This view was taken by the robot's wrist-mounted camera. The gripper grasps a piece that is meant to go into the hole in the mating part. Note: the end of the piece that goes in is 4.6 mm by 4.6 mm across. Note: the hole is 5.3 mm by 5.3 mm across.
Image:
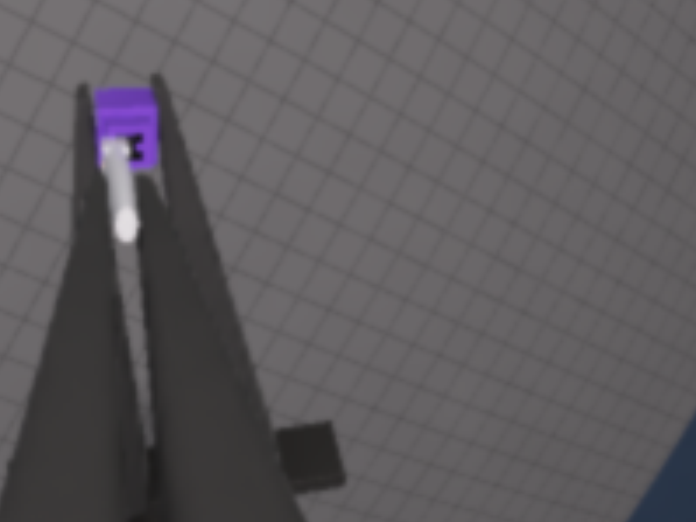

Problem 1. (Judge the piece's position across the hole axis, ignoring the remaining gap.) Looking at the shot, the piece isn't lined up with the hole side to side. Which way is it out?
Left
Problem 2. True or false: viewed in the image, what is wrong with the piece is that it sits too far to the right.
False
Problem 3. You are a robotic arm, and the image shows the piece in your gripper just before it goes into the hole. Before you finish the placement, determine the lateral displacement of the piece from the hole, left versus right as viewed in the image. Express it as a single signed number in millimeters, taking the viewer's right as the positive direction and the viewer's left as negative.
-2.9 mm
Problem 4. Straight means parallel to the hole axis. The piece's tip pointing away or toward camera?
away
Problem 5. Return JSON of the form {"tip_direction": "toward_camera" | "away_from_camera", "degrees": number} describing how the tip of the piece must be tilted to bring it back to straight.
{"tip_direction": "toward_camera", "degrees": 5}
